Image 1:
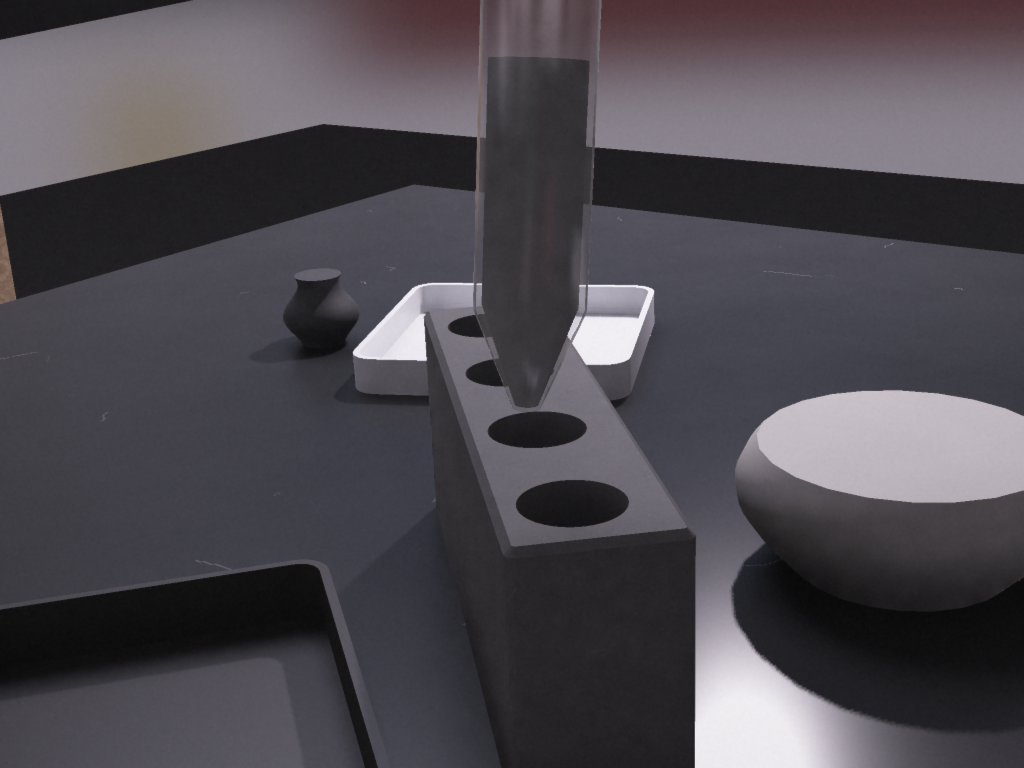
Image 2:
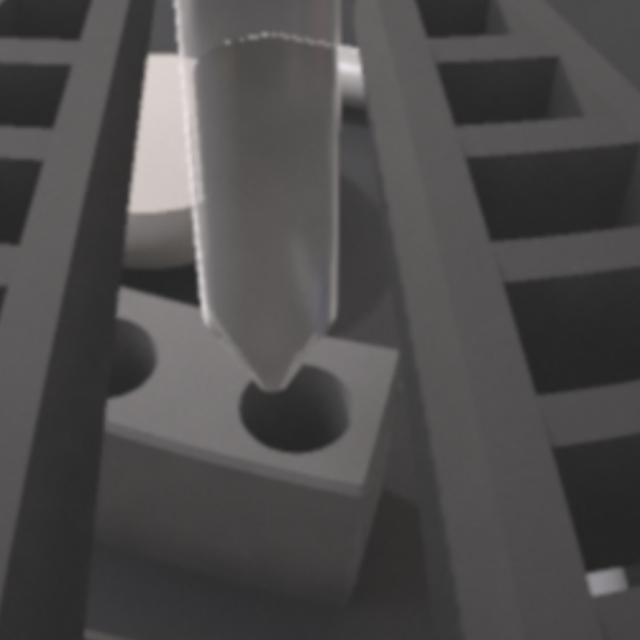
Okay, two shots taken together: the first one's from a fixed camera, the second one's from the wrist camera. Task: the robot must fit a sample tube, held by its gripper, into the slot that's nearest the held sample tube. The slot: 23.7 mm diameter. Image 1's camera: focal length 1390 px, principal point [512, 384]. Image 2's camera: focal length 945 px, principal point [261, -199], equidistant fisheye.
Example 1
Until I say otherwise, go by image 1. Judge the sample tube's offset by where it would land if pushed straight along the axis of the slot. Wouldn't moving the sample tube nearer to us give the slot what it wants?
Yes
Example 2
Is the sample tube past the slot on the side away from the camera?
Yes
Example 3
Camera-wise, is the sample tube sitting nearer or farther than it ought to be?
farther
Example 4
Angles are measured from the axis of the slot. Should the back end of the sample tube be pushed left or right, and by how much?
Left, 4°
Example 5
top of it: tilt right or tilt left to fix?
left
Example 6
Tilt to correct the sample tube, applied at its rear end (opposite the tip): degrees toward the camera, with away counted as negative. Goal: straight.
4°
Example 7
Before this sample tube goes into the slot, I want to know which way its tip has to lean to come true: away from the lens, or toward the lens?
Away from the lens
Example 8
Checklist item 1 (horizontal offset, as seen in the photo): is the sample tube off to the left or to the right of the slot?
Left
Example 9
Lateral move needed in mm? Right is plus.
9 mm
